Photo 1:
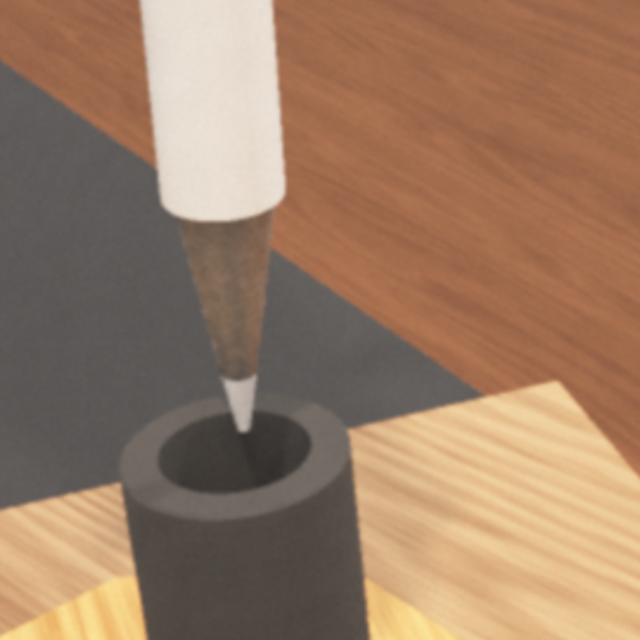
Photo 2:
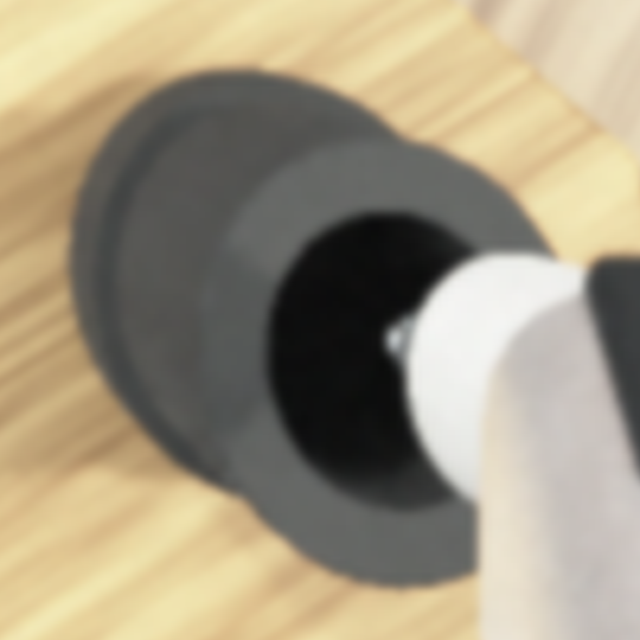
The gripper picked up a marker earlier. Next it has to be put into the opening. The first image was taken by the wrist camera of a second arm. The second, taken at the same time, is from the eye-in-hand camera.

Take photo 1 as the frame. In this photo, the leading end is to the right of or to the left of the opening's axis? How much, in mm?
right, 1.5 mm

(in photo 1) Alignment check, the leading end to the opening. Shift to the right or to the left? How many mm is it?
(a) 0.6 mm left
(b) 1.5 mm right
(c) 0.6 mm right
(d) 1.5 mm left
d

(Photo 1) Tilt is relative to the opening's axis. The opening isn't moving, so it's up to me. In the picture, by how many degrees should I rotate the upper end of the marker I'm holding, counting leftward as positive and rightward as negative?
2°

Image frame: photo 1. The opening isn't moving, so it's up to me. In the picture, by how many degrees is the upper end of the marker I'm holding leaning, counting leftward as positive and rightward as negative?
-2°

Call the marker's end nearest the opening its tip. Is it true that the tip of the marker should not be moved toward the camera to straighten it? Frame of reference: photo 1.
No

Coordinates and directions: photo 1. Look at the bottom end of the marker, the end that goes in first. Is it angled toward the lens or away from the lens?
away

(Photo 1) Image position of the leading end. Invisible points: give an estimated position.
x=243, y=428

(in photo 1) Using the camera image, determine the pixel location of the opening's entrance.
x=234, y=450

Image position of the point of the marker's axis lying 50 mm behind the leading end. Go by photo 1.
x=209, y=37

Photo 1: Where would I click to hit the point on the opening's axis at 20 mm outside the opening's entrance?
x=215, y=304

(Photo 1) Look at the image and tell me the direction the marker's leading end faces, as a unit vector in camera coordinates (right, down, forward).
[0.04, 0.89, 0.45]

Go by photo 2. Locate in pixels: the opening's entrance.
x=394, y=357

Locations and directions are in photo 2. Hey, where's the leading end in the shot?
x=400, y=340

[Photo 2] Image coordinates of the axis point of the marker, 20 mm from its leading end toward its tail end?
x=473, y=367

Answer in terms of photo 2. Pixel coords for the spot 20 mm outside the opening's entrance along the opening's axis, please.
x=463, y=401

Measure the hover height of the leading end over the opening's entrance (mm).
3.1 mm

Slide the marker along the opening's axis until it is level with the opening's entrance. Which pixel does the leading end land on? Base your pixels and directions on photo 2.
x=390, y=334

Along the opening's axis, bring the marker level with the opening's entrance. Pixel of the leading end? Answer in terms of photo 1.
x=246, y=450

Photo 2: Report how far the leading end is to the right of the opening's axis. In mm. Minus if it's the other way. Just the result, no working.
-0.2
